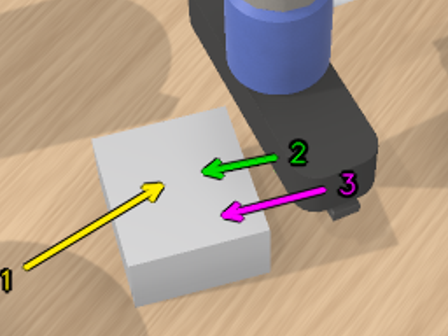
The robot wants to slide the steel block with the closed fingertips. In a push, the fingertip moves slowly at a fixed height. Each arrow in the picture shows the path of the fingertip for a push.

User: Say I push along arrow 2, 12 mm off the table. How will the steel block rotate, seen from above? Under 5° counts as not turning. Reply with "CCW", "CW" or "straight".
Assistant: CCW
